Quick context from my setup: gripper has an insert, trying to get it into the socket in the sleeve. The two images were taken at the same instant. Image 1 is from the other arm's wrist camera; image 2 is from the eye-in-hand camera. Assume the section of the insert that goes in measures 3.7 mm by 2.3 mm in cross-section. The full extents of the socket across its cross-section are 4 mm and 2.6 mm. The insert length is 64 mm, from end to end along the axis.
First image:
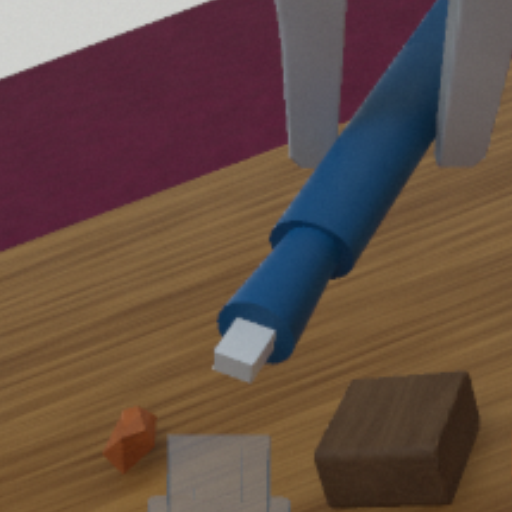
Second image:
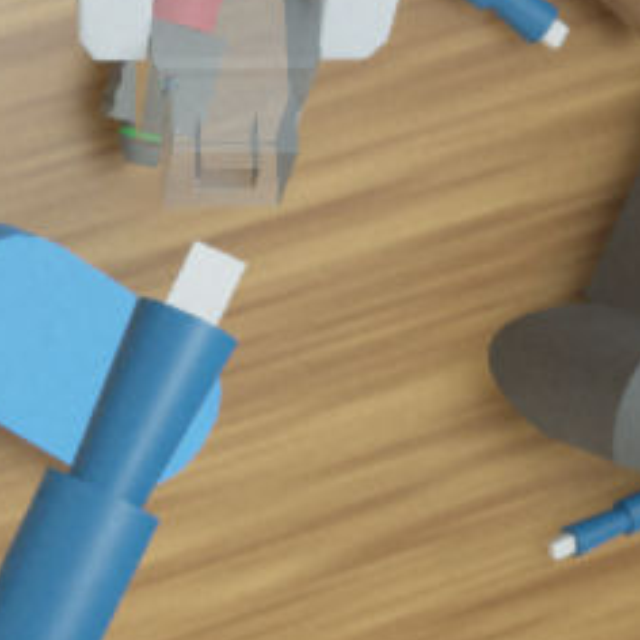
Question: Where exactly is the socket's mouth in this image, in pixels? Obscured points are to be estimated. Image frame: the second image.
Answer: (227, 180)
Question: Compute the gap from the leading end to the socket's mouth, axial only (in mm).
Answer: 6.9
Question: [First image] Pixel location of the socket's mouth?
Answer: (218, 450)
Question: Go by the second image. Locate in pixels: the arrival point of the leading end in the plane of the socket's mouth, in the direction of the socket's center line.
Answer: (215, 164)
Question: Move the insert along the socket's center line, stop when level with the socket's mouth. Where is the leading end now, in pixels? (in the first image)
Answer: (232, 441)
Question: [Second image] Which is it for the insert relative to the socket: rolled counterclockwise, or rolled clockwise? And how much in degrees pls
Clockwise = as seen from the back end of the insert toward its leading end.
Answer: 2° clockwise
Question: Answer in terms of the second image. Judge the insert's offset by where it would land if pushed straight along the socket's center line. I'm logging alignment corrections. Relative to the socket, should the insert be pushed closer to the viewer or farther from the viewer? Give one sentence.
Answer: It should be pushed farther from the viewer.
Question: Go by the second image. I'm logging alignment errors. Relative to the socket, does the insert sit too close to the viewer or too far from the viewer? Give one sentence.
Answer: It sits too close to the viewer.
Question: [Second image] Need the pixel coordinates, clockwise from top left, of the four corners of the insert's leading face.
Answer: (196, 240), (246, 263), (241, 269), (192, 246)
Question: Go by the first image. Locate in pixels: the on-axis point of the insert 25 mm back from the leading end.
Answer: (340, 207)
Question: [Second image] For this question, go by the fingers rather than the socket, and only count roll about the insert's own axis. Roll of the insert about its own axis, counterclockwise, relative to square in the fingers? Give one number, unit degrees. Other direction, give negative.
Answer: 3
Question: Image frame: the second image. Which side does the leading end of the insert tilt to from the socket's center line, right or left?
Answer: Right
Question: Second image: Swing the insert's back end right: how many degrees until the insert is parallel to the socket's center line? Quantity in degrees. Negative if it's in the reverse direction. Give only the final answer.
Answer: 28
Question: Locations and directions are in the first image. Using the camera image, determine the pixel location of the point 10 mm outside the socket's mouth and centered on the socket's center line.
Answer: (219, 346)
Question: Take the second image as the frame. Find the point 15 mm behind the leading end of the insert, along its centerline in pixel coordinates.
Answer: (121, 457)
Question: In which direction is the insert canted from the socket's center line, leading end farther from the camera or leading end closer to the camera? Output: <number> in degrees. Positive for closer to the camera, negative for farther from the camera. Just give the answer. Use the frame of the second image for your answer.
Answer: 16
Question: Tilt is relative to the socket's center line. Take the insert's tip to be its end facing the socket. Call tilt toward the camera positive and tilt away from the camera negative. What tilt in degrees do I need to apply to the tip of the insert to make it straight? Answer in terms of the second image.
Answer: -16°
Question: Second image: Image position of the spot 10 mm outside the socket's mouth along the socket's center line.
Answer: (232, 310)
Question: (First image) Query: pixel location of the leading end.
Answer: (232, 367)
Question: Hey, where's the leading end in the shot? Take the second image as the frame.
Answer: (219, 255)
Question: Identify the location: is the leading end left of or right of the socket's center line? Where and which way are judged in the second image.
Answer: Left
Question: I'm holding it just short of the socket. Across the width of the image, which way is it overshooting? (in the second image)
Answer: To the left.
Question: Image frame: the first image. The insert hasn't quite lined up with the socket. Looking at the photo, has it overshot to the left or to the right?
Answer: It has overshot to the right.
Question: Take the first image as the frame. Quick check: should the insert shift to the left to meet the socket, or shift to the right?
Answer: It should shift to the left.
